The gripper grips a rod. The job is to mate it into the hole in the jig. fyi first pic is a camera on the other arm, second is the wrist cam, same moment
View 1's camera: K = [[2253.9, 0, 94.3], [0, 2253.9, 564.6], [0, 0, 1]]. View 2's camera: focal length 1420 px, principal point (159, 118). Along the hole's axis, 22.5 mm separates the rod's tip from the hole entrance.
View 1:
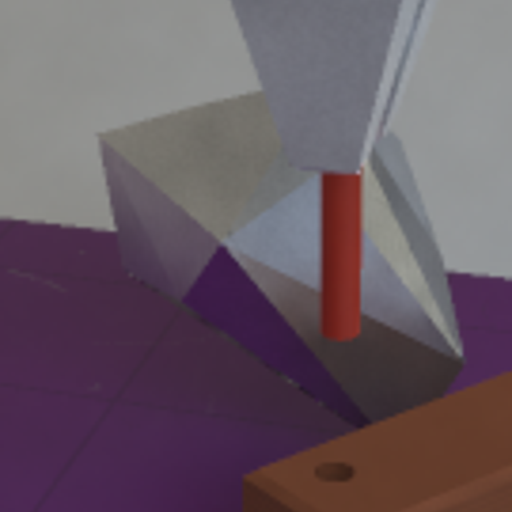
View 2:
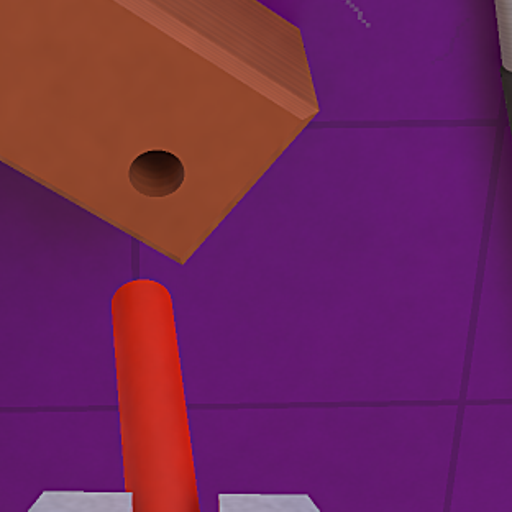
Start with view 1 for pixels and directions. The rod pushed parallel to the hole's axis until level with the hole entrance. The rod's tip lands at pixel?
(336, 465)
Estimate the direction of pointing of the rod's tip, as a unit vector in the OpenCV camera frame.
[0.05, 0.81, 0.58]
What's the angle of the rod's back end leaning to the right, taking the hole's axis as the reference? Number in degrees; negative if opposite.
-1
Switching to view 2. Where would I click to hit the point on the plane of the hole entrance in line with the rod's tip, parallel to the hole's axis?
(138, 176)
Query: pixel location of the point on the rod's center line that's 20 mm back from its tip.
(157, 452)
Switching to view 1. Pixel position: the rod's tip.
(340, 330)
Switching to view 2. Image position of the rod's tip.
(141, 303)
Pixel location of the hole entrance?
(156, 173)
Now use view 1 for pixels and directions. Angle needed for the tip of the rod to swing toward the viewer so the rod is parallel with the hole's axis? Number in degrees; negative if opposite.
3
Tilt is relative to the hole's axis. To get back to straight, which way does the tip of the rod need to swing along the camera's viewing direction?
Toward the camera
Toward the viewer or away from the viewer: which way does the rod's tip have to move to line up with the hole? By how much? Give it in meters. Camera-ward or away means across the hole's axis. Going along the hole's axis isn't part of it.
Toward, 0.002 m
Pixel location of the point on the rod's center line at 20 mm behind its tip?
(341, 205)
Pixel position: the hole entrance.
(334, 472)
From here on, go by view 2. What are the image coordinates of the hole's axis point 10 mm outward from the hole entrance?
(158, 226)
